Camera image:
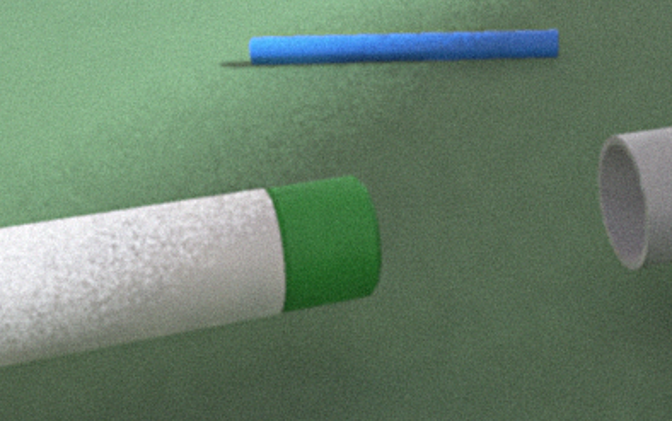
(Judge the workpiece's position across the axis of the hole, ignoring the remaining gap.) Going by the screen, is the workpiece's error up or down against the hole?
The error is up on the screen.
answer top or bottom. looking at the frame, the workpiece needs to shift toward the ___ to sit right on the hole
bottom
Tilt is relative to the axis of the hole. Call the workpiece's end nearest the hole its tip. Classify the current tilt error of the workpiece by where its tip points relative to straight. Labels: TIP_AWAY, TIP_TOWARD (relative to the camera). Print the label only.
TIP_AWAY
